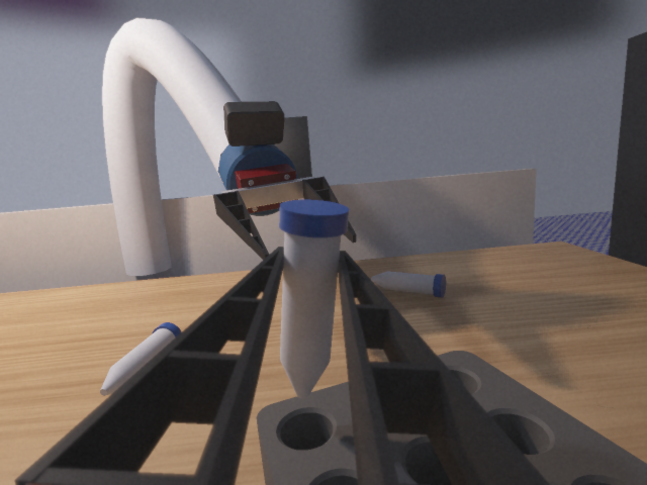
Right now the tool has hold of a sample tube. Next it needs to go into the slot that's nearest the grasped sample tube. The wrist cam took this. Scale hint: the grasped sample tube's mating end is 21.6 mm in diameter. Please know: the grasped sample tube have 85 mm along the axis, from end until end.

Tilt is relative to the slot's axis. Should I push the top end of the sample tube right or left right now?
Left
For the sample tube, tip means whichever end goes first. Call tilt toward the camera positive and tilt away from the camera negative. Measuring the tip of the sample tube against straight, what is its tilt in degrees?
-6°
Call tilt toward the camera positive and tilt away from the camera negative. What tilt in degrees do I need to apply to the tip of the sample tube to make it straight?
+6°
